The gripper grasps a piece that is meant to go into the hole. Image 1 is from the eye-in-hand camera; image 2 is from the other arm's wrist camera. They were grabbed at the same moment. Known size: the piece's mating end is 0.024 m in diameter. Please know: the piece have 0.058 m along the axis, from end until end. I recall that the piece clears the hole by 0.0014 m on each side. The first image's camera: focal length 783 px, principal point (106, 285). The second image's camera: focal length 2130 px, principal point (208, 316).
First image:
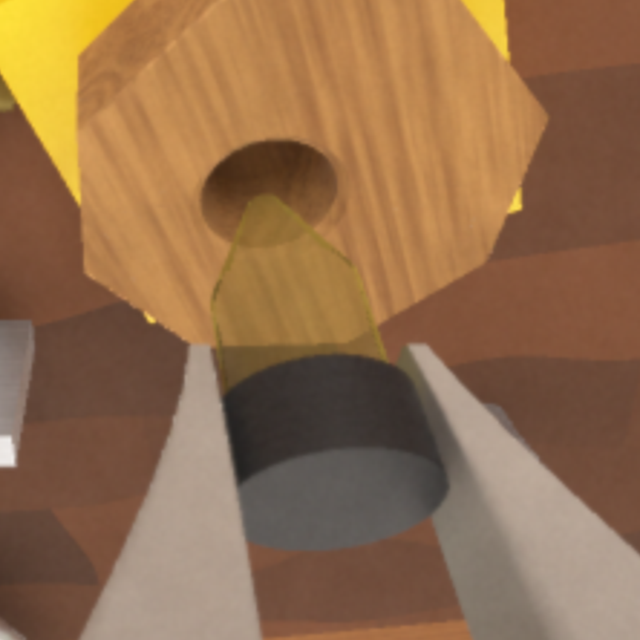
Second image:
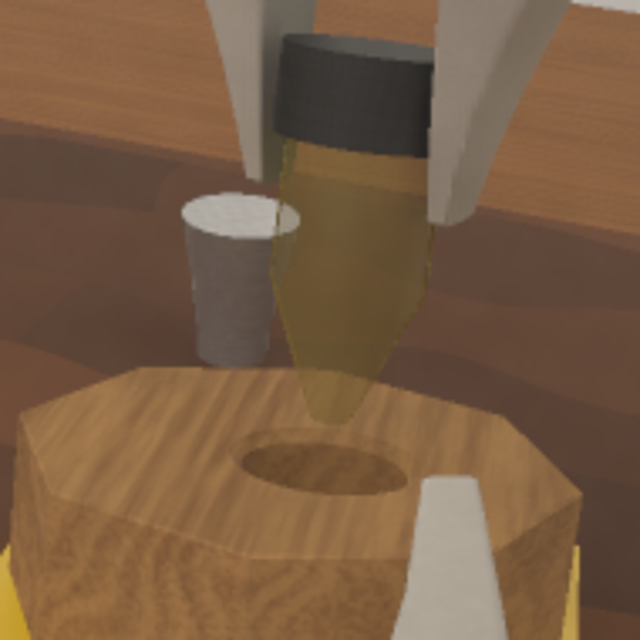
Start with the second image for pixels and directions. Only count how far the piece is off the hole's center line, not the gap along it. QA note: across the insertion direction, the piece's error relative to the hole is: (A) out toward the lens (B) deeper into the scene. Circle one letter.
A
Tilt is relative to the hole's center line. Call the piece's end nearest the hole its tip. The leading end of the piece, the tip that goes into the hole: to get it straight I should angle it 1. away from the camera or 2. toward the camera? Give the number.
1
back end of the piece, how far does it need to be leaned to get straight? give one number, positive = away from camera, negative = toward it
-3.3°
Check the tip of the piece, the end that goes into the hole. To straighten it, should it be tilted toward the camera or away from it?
Away from it
